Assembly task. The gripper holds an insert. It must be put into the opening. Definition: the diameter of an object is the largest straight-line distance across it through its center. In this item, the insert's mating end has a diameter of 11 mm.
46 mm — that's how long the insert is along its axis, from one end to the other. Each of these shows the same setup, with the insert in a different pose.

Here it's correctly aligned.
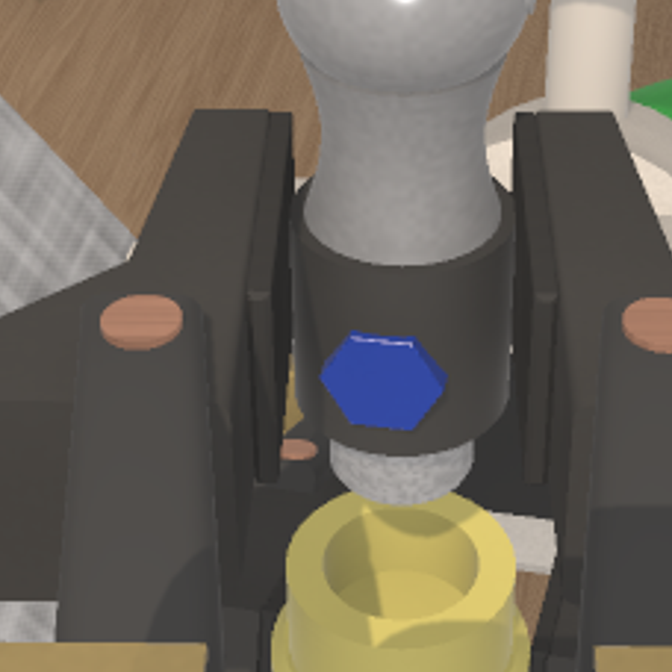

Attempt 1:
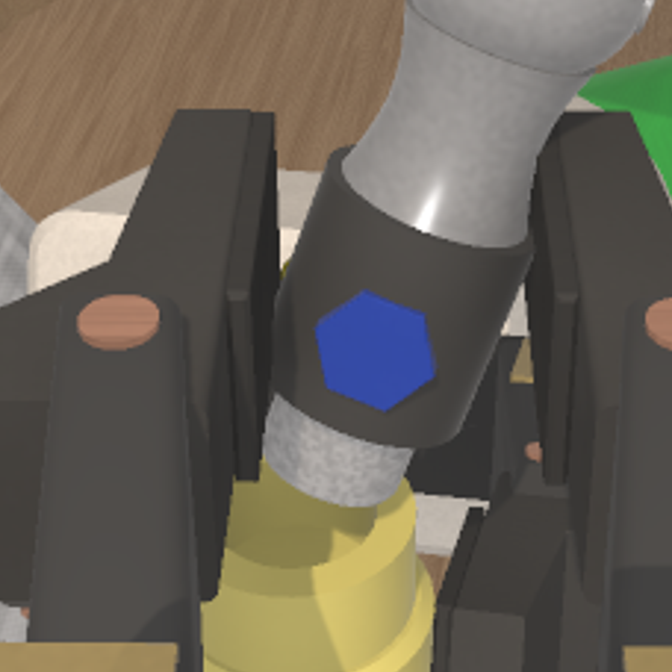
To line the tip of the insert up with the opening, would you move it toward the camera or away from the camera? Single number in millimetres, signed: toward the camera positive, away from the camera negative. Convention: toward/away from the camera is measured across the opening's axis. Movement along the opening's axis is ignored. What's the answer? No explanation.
0

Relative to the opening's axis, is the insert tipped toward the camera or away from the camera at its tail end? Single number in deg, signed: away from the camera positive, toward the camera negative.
8

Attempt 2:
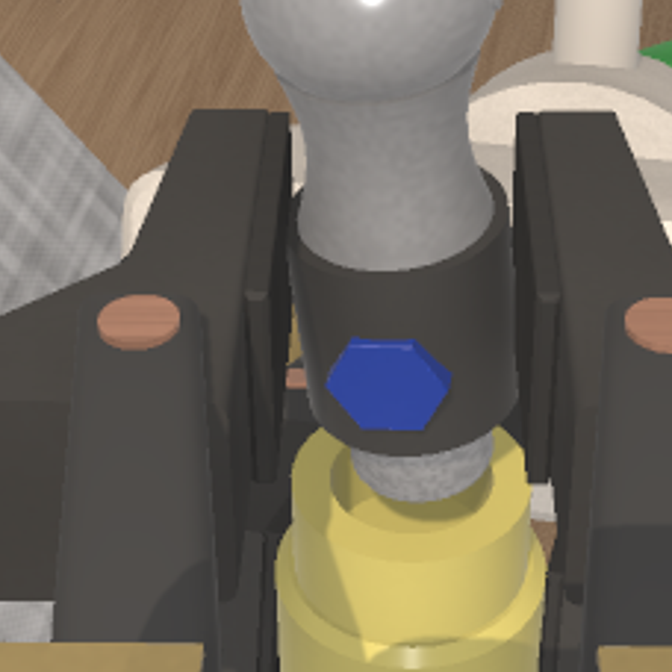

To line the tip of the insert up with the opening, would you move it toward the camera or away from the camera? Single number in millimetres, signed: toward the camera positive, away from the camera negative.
2

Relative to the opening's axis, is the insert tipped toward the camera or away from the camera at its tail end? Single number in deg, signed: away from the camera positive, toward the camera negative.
-2

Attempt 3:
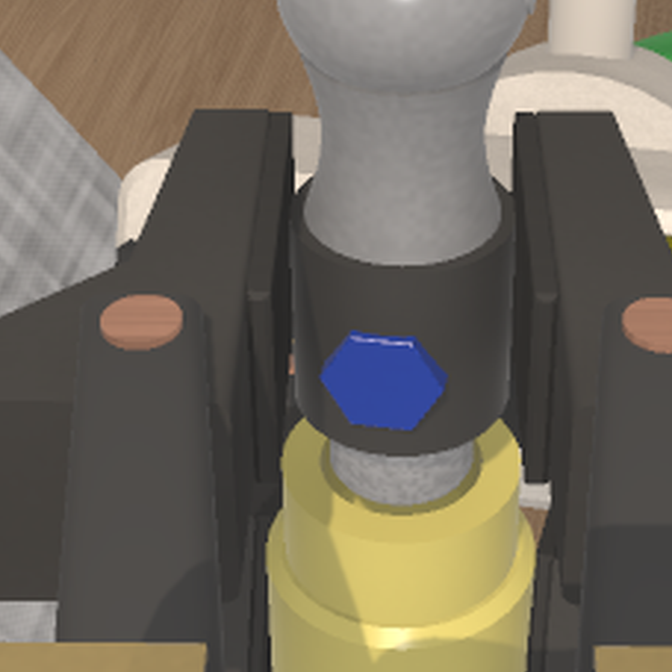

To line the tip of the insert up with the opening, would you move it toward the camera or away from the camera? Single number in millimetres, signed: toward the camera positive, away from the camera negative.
0

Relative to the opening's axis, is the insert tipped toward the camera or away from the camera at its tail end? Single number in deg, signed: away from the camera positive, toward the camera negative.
0

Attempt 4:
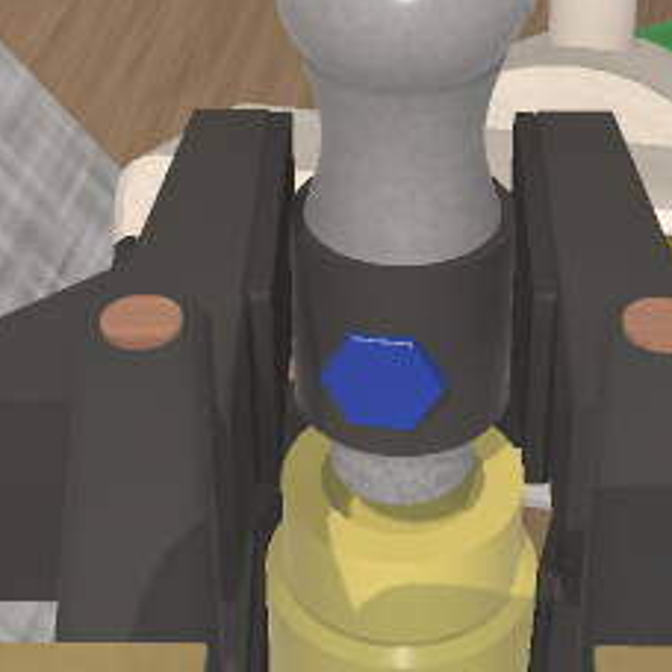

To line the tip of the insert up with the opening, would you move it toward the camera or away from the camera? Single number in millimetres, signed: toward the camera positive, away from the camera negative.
2

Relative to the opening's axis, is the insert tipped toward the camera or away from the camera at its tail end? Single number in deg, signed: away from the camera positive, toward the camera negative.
1

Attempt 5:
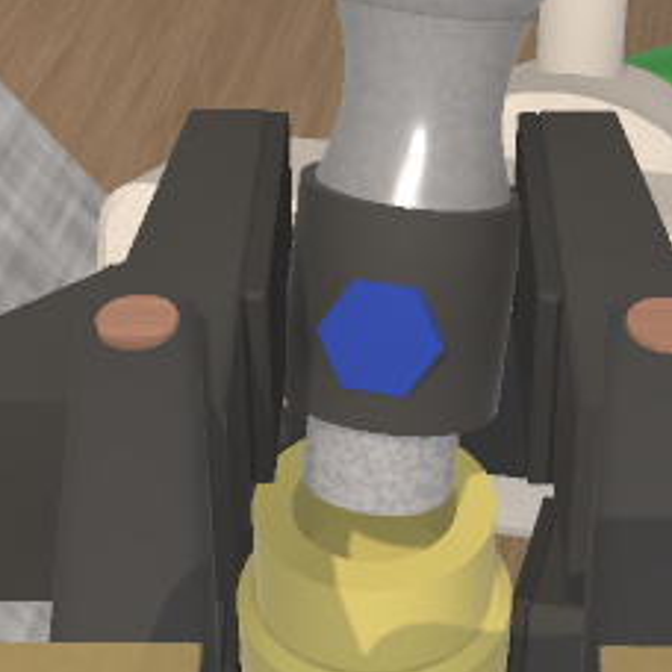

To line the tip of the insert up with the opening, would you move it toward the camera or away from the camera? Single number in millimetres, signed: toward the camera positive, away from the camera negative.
-3

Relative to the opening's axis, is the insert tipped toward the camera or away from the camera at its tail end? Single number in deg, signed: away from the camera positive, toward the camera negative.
19

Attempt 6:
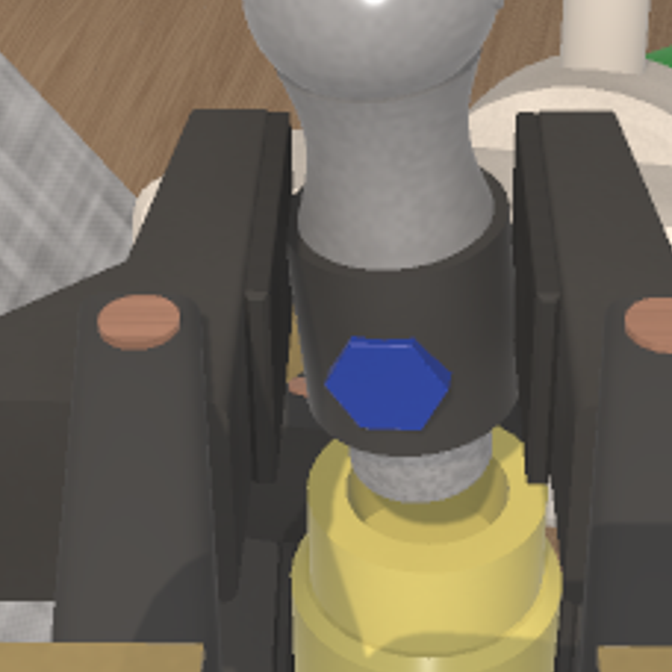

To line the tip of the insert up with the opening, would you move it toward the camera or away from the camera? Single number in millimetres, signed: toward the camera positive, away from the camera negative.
2

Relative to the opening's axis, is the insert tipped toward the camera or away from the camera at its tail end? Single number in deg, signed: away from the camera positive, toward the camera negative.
-1
